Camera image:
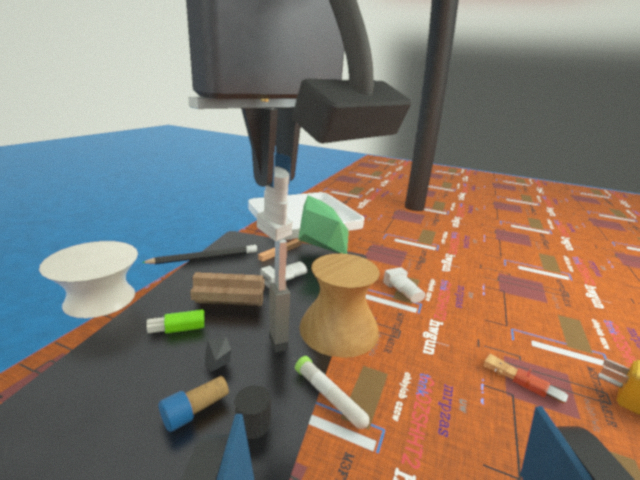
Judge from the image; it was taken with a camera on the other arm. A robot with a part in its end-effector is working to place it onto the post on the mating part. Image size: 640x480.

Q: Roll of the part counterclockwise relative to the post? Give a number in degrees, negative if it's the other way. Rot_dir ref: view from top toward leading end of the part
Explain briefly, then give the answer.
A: Across its leading end, its midline runs from (265, 233) to (282, 226)
Matched to the post, that would run from (263, 231) to (284, 229)
So it's rolled about 24° counterclockwise
Final answer: 24
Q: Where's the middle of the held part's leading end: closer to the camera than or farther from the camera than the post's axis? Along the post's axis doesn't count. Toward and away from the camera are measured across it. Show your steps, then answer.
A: Leading end at (274, 230), post at (280, 237)
Gap along the axis ≈ 4.6 mm
Pushed straight on, it lands at (274, 235)
Its miss has a component of 1.6 px farther from the camera
Scale that way ≈ 0.51 px/mm
Offset = 1.6 / 0.51 = 3.1 mm
Final answer: farther
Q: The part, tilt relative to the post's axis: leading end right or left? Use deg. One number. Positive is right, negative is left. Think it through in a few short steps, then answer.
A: Leading end at (274, 230)
50 mm back along its center line: (277, 174)
If it were straight, that would be at (275, 169)
The difference has a component of 2.4 px right
At about 1.36 px/mm, that's 2.4 / 1.36 = 1.8 mm
Its top leans asin(1.8 / 50) = 2° that way, so its leading end points left
Final answer: -2
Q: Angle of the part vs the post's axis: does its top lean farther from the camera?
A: no
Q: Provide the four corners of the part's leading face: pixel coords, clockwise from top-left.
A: (256, 226), (272, 219), (292, 234), (275, 241)
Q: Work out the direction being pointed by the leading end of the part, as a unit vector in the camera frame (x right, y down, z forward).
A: [-0.12, 0.80, 0.59]
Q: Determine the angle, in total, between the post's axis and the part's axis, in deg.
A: 12
